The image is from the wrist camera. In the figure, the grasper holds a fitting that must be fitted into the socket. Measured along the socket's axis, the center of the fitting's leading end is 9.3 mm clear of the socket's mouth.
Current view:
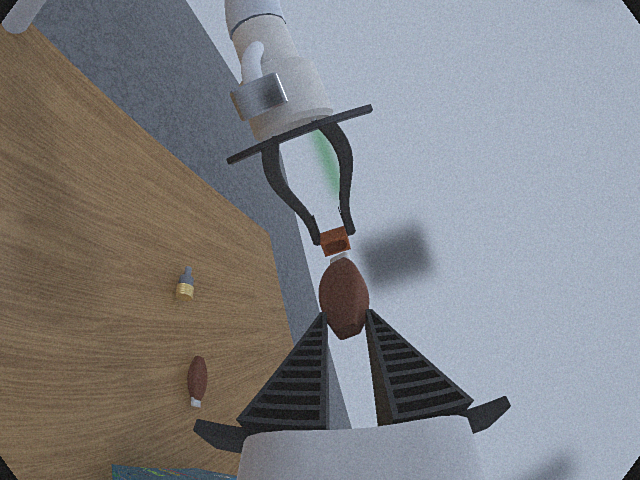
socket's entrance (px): (335, 246)
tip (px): (339, 258)
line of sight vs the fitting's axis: 30 degrees
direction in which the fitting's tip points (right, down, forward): [0.01, -0.42, 0.91]
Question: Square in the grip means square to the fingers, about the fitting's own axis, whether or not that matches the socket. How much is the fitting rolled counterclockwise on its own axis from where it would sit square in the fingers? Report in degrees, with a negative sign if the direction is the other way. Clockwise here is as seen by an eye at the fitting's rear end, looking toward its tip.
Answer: 25
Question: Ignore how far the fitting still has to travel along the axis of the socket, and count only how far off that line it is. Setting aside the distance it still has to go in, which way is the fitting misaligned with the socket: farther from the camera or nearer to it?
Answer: Farther
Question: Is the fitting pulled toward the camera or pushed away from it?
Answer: pushed
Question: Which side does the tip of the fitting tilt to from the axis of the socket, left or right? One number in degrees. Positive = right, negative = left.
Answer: 0
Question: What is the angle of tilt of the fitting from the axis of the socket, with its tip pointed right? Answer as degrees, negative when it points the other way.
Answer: 0
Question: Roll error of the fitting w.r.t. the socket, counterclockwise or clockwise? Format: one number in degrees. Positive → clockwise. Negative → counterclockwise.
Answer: -10
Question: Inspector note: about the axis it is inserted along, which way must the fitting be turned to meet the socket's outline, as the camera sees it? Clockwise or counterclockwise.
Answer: clockwise
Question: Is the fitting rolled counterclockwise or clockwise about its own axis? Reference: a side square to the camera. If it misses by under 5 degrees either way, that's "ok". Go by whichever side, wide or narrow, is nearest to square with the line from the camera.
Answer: counterclockwise
